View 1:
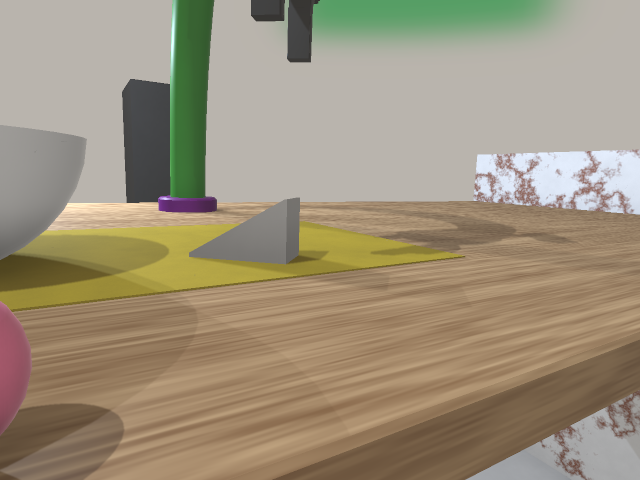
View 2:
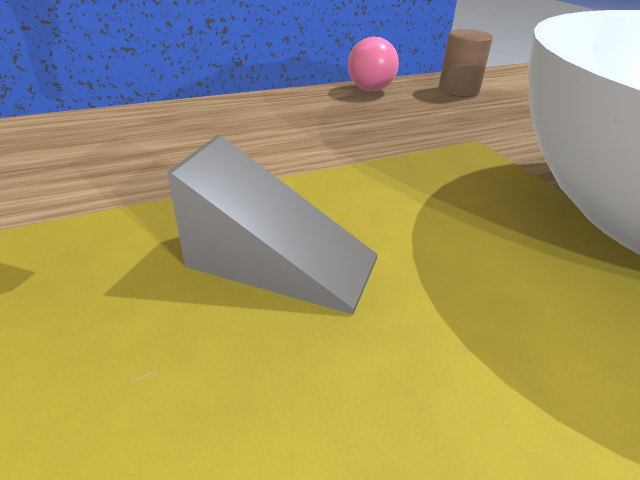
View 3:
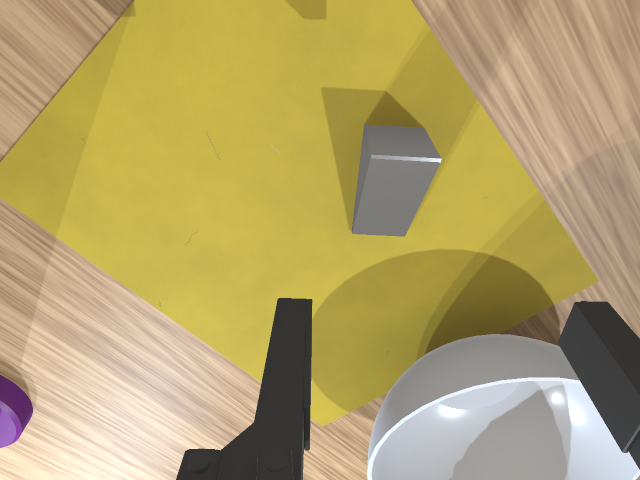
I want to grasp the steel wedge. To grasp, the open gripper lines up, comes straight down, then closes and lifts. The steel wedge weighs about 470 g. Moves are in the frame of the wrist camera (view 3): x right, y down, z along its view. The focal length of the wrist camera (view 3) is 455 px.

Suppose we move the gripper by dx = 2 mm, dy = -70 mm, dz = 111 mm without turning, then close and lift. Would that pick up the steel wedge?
Yes

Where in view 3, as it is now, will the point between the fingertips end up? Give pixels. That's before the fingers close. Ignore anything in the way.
[389, 158]
